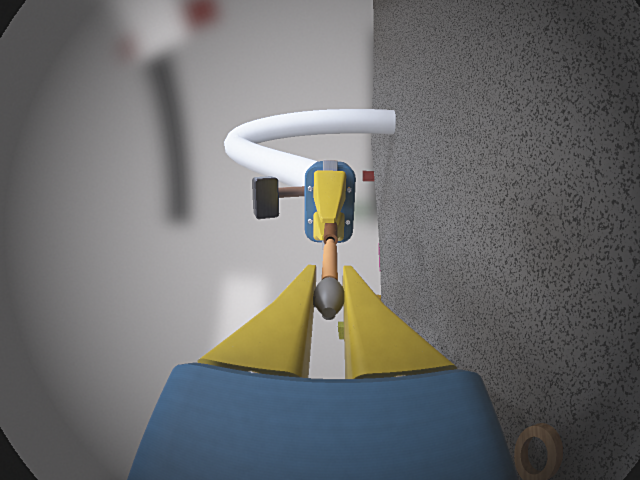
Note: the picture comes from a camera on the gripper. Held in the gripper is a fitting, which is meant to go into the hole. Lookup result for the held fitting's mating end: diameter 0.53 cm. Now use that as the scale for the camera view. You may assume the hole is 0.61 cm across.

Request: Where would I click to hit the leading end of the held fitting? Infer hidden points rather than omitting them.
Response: (330, 242)
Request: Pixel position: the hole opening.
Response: (330, 240)
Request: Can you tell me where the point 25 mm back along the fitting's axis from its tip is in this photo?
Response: (330, 264)
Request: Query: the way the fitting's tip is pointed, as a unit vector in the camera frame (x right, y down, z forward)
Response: [0.01, -0.43, 0.90]
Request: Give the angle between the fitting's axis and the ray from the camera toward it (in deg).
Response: 28°
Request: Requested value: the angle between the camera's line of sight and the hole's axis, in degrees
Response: 28°
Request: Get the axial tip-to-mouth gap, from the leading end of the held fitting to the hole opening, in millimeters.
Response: 8.8 mm
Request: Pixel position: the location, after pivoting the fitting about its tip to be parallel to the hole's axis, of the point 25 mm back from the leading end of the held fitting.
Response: (330, 264)
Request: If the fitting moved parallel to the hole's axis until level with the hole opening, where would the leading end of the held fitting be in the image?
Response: (330, 236)
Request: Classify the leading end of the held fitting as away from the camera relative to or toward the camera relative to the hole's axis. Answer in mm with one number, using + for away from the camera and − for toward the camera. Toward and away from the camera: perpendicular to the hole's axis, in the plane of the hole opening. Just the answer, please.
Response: -3.1
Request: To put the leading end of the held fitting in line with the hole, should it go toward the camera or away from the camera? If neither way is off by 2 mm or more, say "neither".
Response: away
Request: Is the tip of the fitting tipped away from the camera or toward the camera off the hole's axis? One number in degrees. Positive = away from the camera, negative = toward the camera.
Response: 0
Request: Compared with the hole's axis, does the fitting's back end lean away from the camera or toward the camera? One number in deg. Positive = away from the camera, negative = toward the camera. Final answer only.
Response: 0
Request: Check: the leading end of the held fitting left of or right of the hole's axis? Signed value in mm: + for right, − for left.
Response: 0.1
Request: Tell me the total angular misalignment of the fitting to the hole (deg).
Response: 0°
